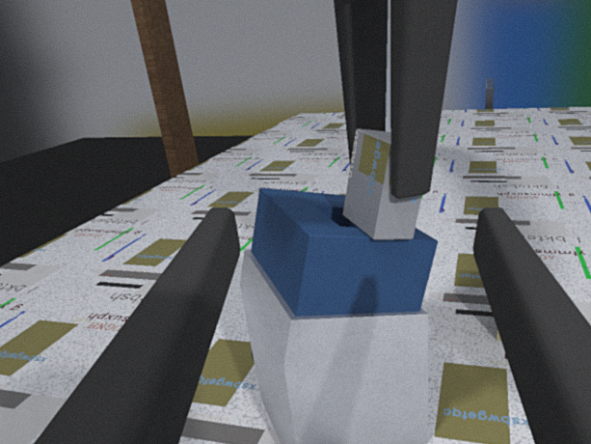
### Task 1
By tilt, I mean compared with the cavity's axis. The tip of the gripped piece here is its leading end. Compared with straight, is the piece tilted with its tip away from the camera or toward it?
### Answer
It's tilted with its tip away from the camera.

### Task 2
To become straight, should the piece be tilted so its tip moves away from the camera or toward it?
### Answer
It should be tilted so its tip moves toward the camera.

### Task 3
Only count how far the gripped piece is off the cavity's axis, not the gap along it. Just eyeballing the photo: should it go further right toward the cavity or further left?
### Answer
It should go further left.

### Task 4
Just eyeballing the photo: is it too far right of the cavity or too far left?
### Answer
It's too far right.

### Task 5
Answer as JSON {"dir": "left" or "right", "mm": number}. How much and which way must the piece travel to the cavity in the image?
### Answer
{"dir": "left", "mm": 13.2}

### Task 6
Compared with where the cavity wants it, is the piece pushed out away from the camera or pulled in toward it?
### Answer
Pulled in

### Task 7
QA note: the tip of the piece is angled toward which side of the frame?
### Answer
Right

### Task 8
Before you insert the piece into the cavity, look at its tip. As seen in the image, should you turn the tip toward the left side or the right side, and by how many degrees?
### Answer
The left side, 2 degrees
